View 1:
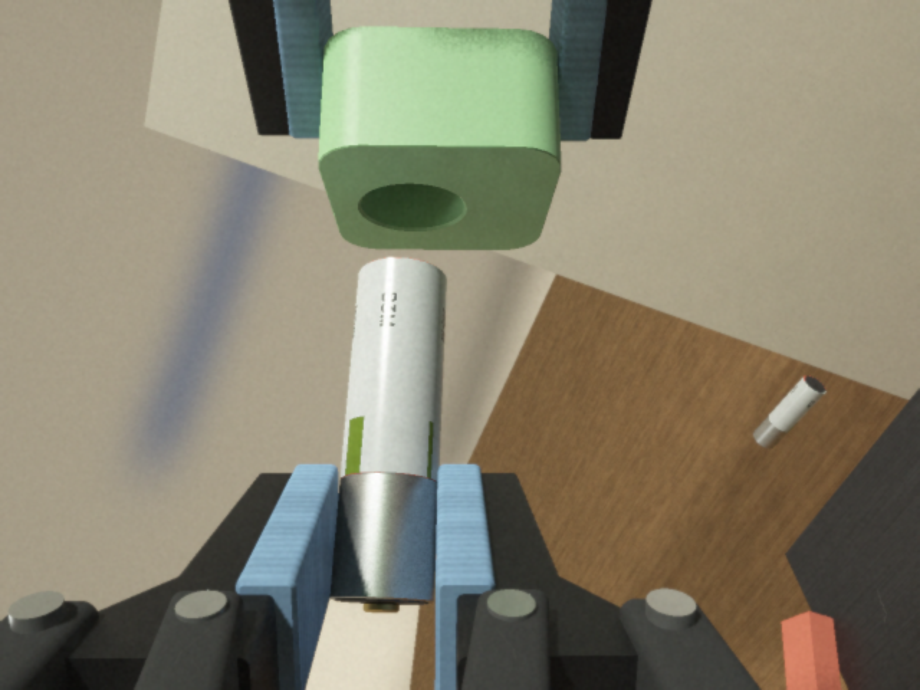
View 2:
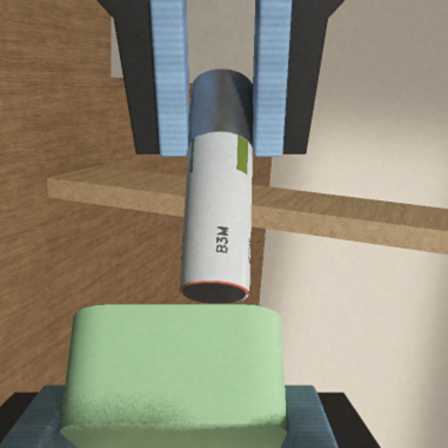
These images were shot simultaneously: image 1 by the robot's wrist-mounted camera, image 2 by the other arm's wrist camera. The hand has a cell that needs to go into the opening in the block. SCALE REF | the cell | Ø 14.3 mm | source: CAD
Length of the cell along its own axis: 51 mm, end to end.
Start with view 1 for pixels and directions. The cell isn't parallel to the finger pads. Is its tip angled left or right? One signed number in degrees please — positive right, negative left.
2
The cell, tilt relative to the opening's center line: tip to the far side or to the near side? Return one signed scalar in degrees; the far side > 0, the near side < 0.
6
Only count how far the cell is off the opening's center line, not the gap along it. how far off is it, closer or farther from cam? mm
farther, 1.2 mm
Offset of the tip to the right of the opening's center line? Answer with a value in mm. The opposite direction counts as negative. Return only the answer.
-1.3
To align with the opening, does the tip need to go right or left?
right
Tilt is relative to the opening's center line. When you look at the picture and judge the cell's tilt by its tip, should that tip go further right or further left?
The tip should go further left.
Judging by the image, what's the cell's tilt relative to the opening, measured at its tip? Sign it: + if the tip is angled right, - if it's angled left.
2°
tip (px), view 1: (403, 276)
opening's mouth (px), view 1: (412, 209)
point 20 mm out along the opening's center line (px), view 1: (410, 325)
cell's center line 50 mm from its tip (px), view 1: (381, 602)
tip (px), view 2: (214, 294)
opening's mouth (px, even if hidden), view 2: (206, 345)
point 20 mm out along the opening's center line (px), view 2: (207, 254)
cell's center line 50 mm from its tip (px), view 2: (222, 88)
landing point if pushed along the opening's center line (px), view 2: (213, 347)
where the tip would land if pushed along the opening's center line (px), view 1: (404, 212)
